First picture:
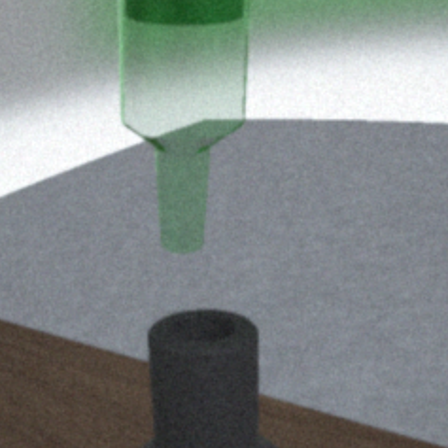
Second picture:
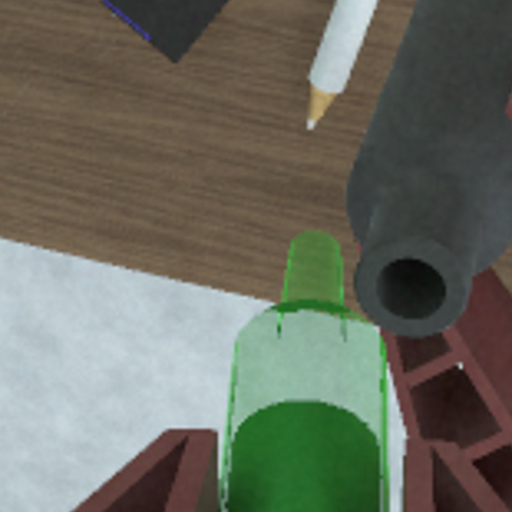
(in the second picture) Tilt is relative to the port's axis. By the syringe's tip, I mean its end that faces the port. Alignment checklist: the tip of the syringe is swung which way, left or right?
left
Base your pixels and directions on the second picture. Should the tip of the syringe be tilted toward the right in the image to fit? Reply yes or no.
yes
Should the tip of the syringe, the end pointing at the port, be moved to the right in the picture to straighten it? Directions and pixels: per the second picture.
Yes
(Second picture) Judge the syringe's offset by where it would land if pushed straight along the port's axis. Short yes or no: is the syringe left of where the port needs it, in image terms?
Yes
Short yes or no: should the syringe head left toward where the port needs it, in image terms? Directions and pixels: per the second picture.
No
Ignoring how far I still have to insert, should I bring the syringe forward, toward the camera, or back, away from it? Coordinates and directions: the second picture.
I should bring it back.
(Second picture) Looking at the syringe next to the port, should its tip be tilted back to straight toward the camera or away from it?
Its tip should be tilted back away from the camera.
